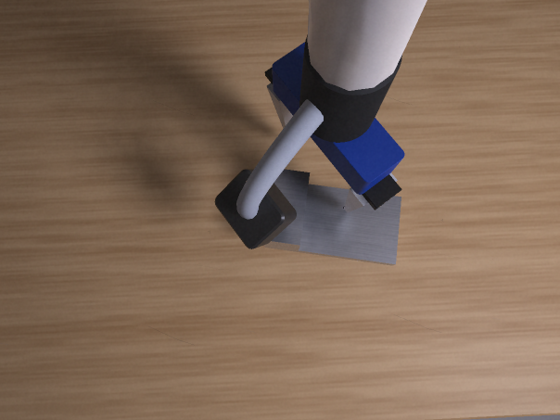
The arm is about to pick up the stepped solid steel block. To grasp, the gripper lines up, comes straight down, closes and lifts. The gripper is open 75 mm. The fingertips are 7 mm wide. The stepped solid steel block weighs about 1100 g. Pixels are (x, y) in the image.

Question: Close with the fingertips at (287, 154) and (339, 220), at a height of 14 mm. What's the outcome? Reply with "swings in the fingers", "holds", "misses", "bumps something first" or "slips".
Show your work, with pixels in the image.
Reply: Way in: clear.
The fingers overlap it by 31 mm from their tips.
They meet a corner or a slope.
That's too steep for friction to hold.
Answer: slips
